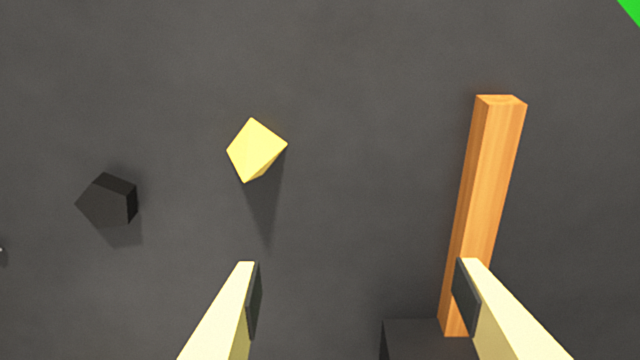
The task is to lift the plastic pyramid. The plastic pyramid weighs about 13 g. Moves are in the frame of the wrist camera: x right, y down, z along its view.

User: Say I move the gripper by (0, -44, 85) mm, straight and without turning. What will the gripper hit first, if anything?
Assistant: Nothing

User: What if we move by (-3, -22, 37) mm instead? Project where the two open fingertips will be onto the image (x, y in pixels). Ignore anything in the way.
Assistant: (267, 204) and (417, 202)

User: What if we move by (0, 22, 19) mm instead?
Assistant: (268, 322) and (436, 320)

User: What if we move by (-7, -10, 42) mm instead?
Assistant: (258, 231) and (404, 228)

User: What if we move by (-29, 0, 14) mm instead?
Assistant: (188, 267) and (361, 264)

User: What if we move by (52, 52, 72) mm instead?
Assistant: (382, 343) and (507, 342)

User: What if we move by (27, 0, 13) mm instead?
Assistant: (339, 268) and (514, 265)

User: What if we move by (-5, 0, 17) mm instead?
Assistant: (253, 265) and (423, 263)
